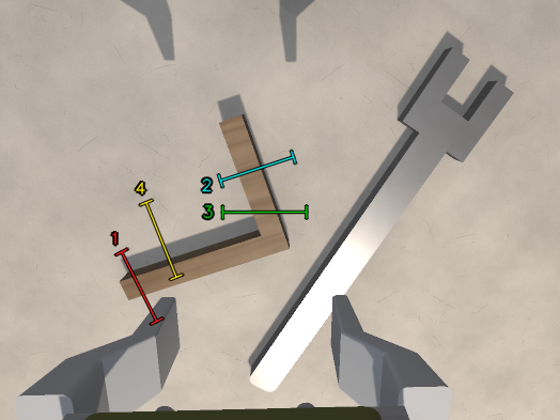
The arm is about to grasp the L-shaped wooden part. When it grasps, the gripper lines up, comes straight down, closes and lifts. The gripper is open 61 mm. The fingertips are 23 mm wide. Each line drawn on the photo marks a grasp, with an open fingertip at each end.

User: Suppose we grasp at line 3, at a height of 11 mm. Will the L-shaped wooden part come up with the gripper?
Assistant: Yes
